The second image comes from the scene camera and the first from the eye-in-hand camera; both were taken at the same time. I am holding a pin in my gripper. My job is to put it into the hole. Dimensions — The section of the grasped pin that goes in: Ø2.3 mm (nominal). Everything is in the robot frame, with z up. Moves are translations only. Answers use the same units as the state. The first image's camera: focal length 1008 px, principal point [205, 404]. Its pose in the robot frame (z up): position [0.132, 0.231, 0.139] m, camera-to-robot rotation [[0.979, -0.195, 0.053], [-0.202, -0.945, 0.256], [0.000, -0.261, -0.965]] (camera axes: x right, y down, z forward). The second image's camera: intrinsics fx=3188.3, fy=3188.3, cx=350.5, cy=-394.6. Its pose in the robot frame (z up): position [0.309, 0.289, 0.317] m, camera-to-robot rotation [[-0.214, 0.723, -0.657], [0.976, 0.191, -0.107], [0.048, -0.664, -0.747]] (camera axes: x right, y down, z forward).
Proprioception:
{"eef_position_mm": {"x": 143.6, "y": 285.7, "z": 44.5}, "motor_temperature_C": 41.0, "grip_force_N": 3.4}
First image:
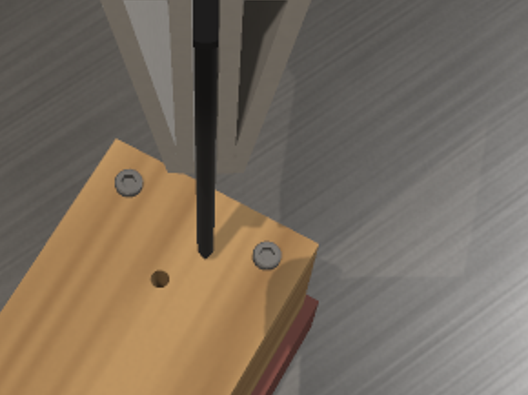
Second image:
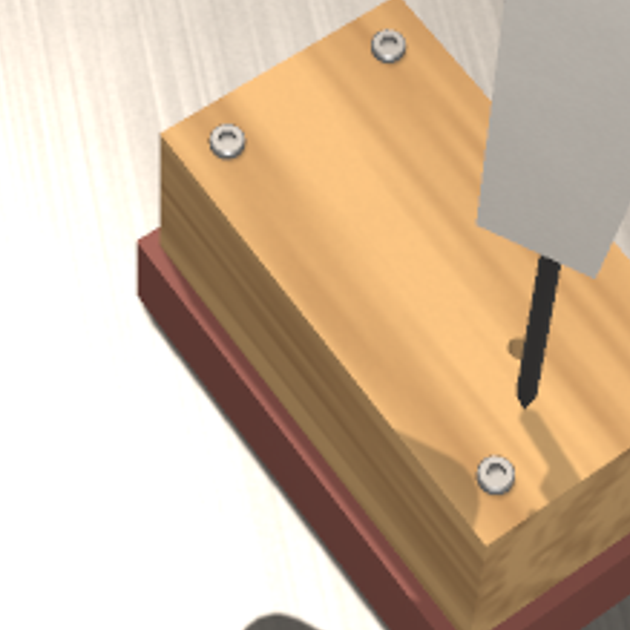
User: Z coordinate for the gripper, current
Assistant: 44.5 mm
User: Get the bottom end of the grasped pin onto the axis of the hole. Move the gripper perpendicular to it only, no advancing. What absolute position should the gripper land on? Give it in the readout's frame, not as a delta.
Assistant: {"x": 136.7, "y": 284.0, "z": 44.5}
